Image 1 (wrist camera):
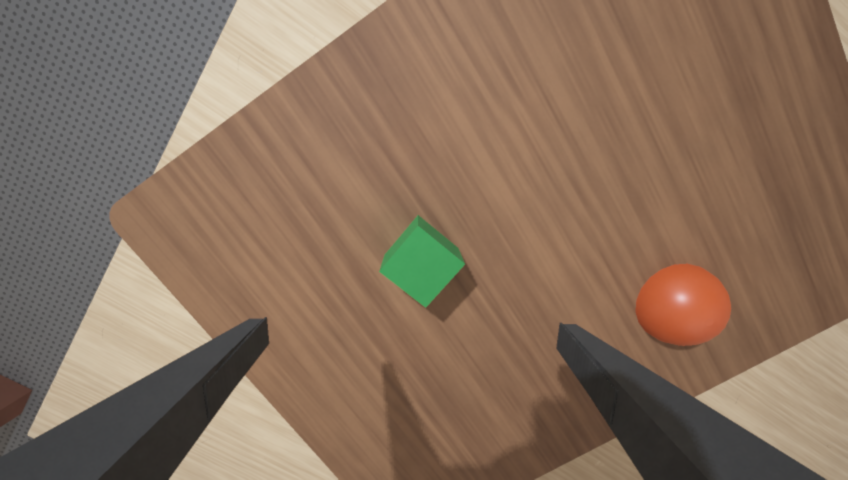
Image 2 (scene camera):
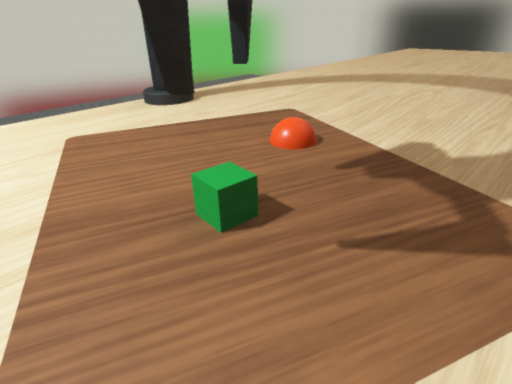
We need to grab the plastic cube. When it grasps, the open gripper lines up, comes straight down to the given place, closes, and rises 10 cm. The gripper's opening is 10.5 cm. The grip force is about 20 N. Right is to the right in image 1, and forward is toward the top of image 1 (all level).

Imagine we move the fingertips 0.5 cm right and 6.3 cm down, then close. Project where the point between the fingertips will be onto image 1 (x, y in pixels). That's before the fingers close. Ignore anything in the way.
(424, 273)

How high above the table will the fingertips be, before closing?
3.8 cm

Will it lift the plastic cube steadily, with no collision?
No

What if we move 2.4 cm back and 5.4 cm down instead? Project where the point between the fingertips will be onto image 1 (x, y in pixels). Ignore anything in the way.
(415, 322)

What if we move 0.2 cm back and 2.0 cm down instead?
(414, 313)
